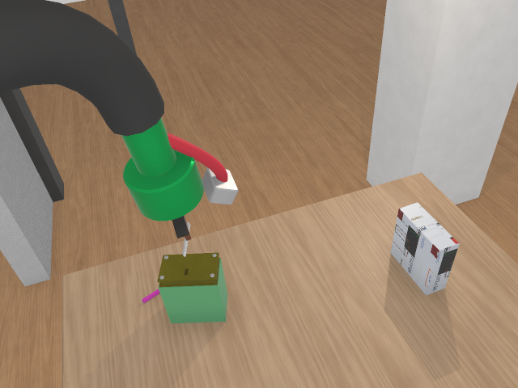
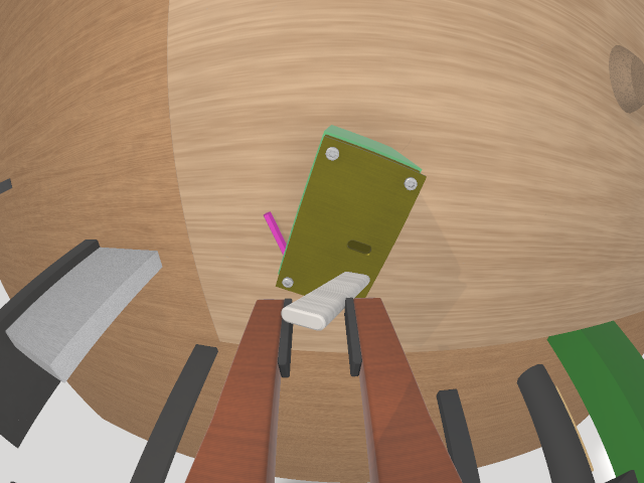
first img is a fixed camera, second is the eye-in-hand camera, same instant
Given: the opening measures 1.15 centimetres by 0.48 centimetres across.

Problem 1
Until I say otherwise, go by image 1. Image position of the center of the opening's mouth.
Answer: (186, 271)
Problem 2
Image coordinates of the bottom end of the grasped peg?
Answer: (184, 255)
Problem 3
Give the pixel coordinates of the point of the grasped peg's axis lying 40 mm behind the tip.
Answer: (188, 226)
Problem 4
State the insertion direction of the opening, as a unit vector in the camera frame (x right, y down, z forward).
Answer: [0.07, 0.76, 0.65]
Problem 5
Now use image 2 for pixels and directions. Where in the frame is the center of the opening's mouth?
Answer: (359, 247)
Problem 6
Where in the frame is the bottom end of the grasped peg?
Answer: (356, 277)
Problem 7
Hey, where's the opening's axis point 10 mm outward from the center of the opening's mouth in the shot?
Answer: (360, 259)
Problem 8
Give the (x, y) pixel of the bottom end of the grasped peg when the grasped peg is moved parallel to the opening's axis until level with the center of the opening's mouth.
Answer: (353, 241)
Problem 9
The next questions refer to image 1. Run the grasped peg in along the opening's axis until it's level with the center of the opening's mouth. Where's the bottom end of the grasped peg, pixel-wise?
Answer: (187, 269)
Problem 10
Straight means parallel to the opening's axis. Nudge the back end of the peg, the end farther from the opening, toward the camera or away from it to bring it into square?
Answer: Toward the camera
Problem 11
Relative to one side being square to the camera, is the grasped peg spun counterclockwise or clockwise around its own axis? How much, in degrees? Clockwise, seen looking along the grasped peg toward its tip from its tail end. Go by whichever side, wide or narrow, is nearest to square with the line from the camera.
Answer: Unclear from this view: probably between 12.0° clockwise and 28.0° counterclockwise. I'd look again from closer, or from another side.
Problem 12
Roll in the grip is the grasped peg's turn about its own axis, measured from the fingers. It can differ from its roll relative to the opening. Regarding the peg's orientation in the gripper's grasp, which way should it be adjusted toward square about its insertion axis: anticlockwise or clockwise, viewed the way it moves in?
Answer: Anticlockwise
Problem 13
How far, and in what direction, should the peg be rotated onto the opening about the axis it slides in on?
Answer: 17.9 degrees clockwise
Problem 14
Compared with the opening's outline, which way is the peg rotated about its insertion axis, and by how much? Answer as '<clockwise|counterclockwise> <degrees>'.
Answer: counterclockwise 17.9
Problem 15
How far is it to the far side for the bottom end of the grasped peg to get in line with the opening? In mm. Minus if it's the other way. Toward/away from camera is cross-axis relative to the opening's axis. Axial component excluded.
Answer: -2.8
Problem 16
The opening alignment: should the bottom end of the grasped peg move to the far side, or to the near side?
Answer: Near side
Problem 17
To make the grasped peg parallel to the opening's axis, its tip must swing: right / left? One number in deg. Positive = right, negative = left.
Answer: 20.9
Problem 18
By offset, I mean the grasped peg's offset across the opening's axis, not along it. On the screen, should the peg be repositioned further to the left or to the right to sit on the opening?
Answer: It should be repositioned further to the left.
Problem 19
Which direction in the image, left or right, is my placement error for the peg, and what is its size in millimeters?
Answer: Right, 3.1 mm
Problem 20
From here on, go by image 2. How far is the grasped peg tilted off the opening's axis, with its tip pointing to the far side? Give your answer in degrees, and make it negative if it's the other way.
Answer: 24.2
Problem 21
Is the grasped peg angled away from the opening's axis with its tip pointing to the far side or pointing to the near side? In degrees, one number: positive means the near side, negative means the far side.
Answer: -24.2
